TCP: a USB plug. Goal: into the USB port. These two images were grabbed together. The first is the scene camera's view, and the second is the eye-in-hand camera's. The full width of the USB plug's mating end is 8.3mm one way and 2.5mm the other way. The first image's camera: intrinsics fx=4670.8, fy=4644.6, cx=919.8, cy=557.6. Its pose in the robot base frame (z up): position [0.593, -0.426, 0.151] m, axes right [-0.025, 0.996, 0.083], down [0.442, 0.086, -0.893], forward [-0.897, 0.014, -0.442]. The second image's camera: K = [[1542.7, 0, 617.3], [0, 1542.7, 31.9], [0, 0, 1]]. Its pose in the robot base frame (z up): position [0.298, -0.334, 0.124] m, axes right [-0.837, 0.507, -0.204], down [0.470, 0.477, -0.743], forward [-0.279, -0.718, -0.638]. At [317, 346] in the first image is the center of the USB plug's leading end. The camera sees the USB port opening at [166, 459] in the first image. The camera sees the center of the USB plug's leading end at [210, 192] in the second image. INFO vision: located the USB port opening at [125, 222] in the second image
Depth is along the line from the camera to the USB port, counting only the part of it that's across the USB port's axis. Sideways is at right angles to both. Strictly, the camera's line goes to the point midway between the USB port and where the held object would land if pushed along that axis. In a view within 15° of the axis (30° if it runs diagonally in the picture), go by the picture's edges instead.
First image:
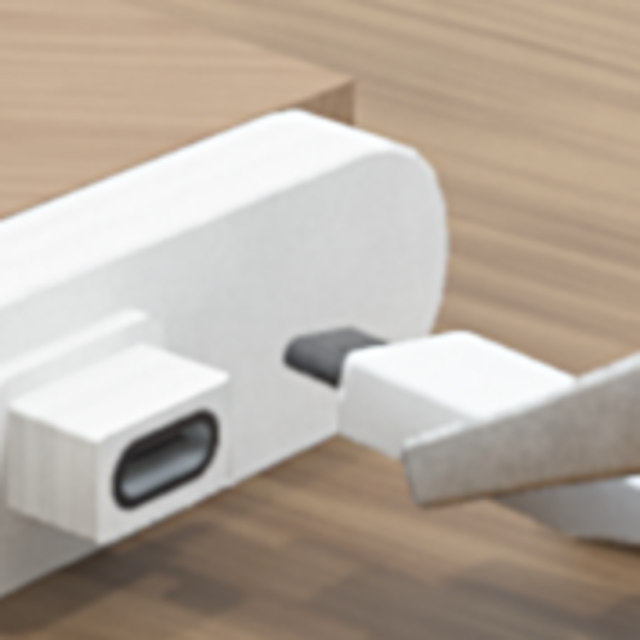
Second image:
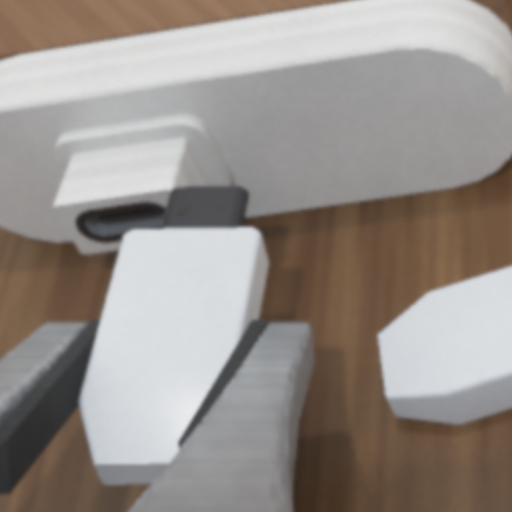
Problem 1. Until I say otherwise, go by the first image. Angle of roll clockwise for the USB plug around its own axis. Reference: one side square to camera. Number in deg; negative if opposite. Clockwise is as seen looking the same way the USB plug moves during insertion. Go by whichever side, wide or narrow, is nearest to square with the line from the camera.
-20

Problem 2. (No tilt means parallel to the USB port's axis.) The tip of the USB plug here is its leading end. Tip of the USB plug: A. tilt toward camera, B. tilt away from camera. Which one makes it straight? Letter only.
B

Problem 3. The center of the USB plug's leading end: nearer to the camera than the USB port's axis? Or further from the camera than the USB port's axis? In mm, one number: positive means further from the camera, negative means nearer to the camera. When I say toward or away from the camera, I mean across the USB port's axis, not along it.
8.0

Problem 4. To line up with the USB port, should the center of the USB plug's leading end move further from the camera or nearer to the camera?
nearer

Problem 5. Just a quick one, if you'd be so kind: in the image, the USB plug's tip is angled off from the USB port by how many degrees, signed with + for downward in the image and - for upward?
-3°

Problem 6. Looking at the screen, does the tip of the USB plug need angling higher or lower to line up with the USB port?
Lower

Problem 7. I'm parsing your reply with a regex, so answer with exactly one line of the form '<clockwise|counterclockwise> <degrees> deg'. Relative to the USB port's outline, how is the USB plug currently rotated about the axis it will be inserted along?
clockwise 11 deg

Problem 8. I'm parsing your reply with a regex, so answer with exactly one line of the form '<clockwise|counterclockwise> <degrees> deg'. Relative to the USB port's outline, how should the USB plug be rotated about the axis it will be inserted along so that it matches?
counterclockwise 11 deg
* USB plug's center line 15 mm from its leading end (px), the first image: [488, 420]
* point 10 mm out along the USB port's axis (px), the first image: [280, 503]
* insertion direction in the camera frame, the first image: [-0.84, -0.30, 0.45]
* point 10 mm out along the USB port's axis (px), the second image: [102, 293]
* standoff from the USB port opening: 2.7 mm
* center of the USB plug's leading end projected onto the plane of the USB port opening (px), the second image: [215, 173]
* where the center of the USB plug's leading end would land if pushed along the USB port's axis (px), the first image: [286, 335]

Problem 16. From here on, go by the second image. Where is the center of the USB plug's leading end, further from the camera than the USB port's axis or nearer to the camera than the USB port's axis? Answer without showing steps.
nearer

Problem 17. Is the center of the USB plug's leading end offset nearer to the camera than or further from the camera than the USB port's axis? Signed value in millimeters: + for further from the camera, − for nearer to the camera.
-11.3
